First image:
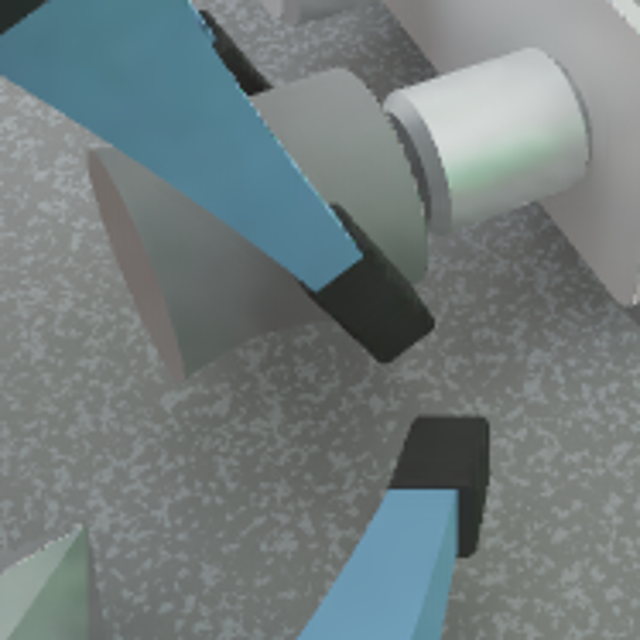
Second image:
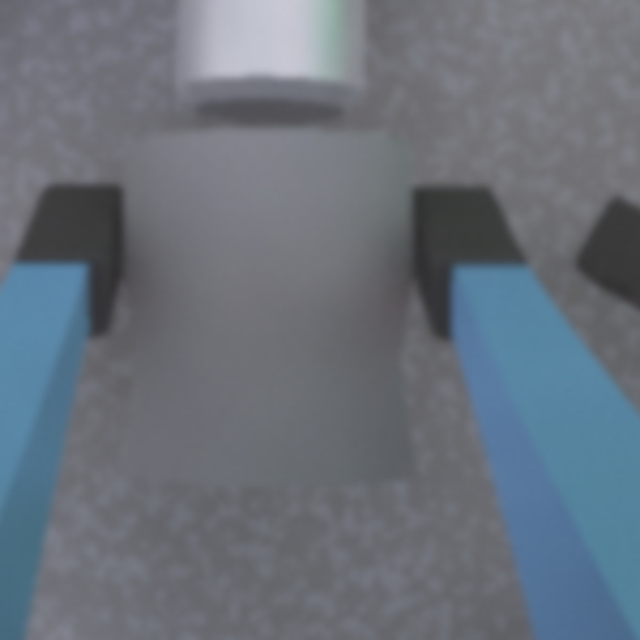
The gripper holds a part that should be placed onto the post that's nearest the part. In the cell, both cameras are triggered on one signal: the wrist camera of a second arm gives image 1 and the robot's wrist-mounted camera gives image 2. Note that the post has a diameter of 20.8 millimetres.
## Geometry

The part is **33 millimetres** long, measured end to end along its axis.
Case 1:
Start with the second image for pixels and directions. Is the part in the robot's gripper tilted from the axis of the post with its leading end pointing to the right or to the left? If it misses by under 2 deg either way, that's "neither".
neither
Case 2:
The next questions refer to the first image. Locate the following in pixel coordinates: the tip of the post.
[403, 169]
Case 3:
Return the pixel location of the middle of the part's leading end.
[376, 176]
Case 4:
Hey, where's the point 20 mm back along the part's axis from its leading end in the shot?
[235, 229]
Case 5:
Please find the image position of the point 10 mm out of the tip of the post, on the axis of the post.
[335, 193]
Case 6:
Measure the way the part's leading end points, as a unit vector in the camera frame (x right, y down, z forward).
[0.85, -0.35, 0.40]
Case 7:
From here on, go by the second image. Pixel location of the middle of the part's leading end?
[267, 146]
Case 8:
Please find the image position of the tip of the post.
[269, 110]
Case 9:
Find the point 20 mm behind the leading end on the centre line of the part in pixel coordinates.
[267, 337]
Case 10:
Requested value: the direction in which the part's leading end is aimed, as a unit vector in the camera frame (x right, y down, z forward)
[0.01, -0.97, 0.25]
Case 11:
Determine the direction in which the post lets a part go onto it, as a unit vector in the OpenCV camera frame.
[0.03, -0.97, 0.26]
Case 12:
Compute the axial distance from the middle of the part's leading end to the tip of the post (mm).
4 mm
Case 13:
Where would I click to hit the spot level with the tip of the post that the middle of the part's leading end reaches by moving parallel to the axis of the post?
[267, 110]
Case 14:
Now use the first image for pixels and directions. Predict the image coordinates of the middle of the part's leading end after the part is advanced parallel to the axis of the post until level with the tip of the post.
[402, 167]
